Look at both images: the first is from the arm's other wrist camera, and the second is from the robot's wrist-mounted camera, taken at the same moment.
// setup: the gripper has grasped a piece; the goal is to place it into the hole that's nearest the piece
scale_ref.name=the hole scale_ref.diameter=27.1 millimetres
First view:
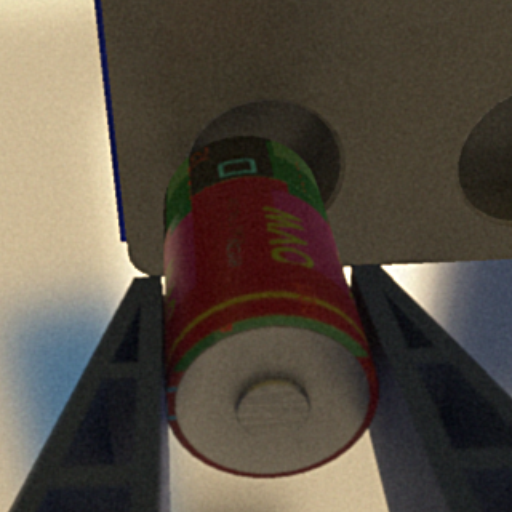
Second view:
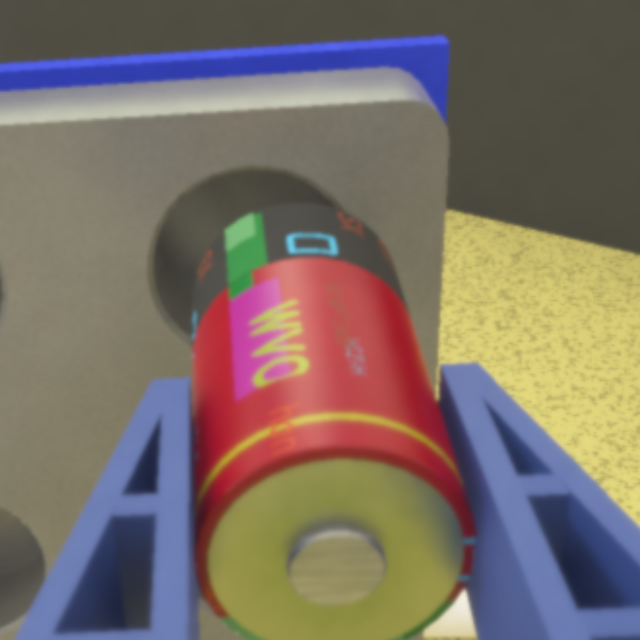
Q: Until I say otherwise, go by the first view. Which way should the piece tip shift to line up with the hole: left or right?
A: Right
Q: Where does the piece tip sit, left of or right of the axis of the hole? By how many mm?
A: 4.7 mm left
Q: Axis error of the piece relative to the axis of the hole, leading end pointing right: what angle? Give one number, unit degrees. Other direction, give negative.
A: -1
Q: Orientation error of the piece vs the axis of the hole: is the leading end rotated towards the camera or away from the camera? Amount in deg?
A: 4 degrees away
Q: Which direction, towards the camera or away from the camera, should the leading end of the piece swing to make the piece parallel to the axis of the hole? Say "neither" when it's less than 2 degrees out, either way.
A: Towards
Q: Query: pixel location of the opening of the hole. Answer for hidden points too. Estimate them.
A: x=263, y=173
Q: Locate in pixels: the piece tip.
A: x=240, y=207
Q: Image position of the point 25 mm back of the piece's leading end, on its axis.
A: x=253, y=289
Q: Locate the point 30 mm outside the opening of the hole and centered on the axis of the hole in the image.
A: x=282, y=276
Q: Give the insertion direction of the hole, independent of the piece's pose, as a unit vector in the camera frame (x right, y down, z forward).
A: [0.00, -0.63, 0.78]
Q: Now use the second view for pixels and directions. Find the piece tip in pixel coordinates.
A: x=294, y=296
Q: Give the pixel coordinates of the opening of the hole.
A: x=253, y=269
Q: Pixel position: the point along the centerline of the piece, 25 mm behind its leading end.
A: x=311, y=407
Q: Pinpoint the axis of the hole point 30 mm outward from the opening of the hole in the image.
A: x=266, y=376
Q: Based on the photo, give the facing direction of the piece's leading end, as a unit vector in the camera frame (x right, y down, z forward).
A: [0.00, -0.57, 0.82]
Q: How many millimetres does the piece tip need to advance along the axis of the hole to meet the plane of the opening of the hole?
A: 9.9 mm
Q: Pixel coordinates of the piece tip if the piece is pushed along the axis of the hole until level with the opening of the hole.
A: x=288, y=265
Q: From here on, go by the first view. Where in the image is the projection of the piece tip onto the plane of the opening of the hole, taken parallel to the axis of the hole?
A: x=236, y=176
